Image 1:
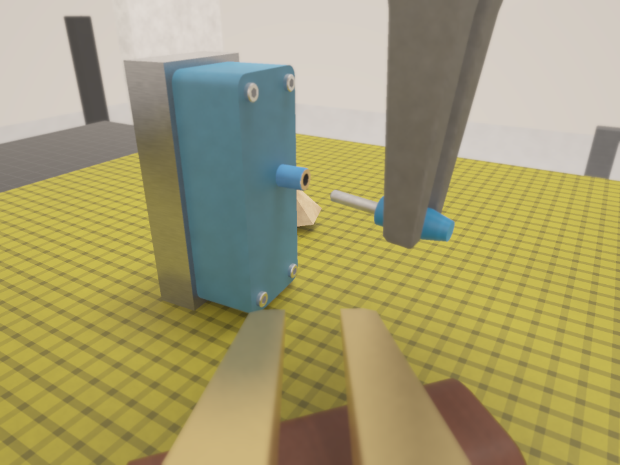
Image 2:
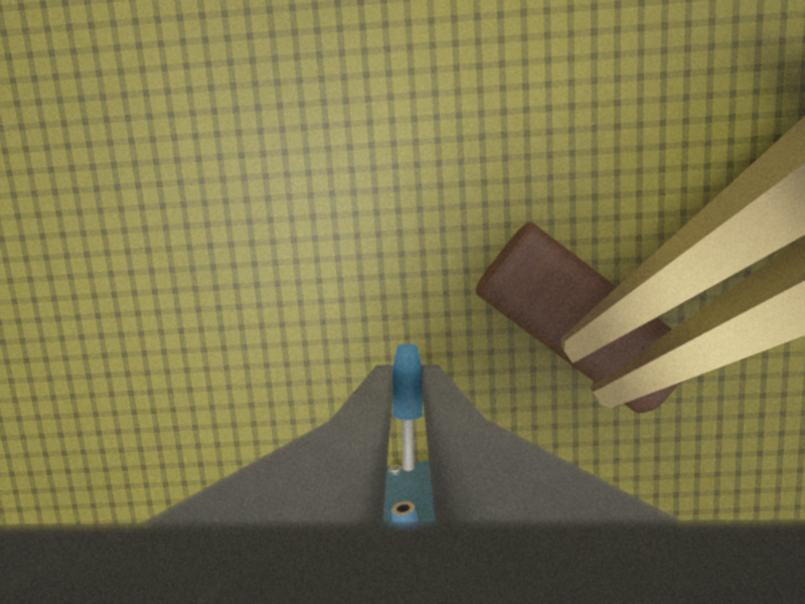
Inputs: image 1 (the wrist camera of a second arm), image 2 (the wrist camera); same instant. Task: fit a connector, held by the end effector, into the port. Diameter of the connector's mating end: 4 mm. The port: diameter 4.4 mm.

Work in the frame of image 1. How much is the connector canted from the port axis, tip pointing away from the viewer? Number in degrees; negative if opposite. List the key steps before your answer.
If it were straight, the connector would be seen about 68° from end-on
It's seen about 62° from end-on
Its rear end leans 68 - 62 = 6° toward the viewer, so its tip points away from the viewer
So: +6
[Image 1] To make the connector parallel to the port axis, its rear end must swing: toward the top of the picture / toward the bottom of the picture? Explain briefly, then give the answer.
Tip at (332, 195)
30 mm back along its center line: (417, 221)
If it were straight, that would be at (422, 211)
The difference has a component of 10.7 px toward the bottom of the picture
At about 3.34 px/mm, that's 10.7 / 3.34 = 3.2 mm
Its rear end leans asin(3.2 / 30) = 6° that way, so its tip points toward the top of the picture
So: up
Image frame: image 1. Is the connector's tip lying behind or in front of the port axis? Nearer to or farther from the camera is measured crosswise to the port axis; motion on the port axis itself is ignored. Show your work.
Image 1: tip at (332, 195), port at (305, 179)
Image 2: tip at (408, 469), port at (403, 508)
Let g be the gap along the axis, d the offset away from image 1's camera, and s the offset downward in image 1
s ≈ 3.6 mm
In image 1 it looks 9.5 mm out along the axis: 0.9 g + 0.44 d - 0.01 s = 9.5
In image 2 it looks 3.6 mm across the axis (right is positive): -0.88 d + 0.48 s = 3.6
Solving: g = 11.6 mm, d = -2.1 mm
So: in front
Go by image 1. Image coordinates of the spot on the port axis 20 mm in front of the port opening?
(360, 188)
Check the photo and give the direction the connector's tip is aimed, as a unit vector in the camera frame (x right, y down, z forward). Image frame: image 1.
[-0.82, -0.30, 0.49]
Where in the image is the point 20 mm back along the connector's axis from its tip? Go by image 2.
(407, 408)
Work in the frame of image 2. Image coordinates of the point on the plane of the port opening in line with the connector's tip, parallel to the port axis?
(413, 502)
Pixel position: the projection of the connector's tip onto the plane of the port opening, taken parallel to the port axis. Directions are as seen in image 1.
(301, 189)
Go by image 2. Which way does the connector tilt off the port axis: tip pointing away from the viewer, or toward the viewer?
toward
